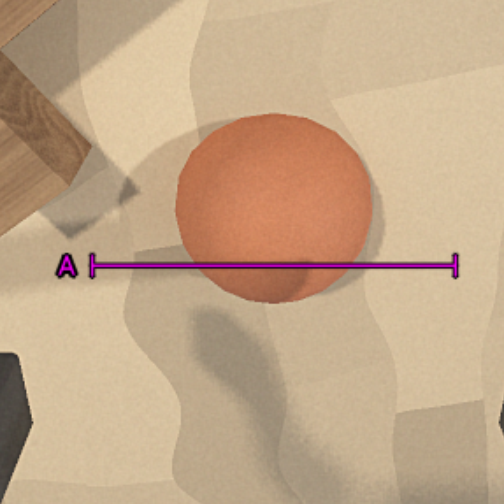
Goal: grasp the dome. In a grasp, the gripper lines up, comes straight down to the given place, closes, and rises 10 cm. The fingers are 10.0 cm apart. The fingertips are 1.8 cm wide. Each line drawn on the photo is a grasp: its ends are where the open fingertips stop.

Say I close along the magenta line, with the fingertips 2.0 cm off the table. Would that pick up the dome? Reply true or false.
false
